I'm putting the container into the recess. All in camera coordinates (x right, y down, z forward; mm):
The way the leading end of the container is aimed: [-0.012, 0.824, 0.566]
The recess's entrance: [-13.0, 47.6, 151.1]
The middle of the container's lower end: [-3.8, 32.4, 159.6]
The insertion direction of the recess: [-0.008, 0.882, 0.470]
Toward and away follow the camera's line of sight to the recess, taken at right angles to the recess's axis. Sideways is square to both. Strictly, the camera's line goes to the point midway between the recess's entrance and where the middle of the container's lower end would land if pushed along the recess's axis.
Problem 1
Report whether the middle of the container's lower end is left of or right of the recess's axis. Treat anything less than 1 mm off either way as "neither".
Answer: right

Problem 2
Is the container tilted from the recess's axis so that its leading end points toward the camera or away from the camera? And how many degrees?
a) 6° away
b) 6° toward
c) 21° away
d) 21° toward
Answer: a

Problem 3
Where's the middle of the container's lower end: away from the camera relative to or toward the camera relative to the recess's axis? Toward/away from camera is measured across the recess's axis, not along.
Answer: away
